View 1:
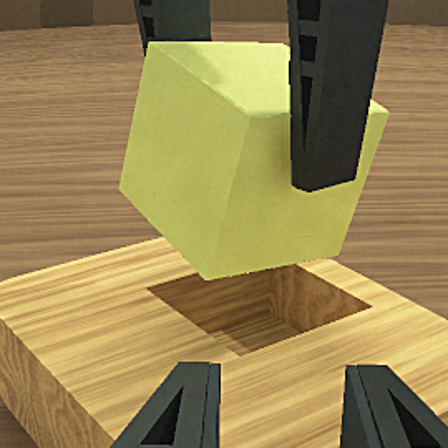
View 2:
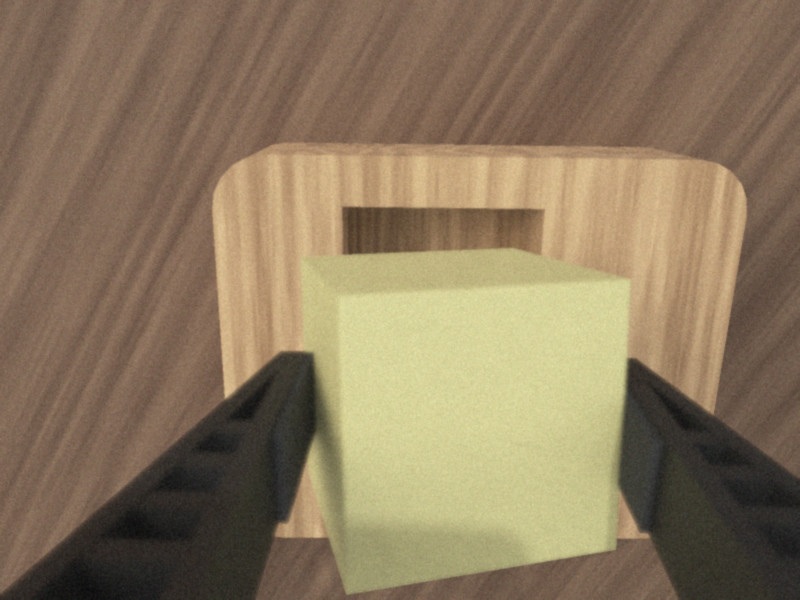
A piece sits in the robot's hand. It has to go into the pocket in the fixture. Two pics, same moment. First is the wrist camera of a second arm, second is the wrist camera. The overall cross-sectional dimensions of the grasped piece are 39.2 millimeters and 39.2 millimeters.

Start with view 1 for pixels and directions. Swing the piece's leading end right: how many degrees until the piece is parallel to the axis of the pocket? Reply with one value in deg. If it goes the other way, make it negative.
14
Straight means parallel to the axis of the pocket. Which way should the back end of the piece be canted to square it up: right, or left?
It should be canted left.
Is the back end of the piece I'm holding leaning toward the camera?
Yes.
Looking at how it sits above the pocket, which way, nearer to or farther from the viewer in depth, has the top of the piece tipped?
Toward the viewer
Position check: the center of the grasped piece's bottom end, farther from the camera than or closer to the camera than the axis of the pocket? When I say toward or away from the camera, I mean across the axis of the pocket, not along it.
farther
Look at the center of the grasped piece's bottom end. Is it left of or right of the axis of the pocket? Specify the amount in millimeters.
left, 7.6 mm
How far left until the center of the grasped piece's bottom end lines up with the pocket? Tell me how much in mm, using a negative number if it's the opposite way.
-7.6
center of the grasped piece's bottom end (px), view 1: [227, 223]
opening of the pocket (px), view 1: [257, 297]
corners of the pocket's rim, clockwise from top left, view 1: [145, 288], [271, 250], [373, 306], [239, 356]
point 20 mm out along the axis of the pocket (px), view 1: [259, 222]
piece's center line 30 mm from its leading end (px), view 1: [259, 110]
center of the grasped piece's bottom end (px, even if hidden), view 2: [410, 357]
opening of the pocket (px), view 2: [440, 304]
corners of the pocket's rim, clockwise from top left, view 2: [342, 206], [544, 208], [530, 393], [344, 392]
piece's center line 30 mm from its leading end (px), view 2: [467, 413]
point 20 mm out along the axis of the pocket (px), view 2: [448, 338]
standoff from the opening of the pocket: 18.5 mm
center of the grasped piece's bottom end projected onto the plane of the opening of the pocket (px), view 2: [408, 324]
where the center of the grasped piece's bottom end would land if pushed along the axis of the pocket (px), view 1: [227, 292]
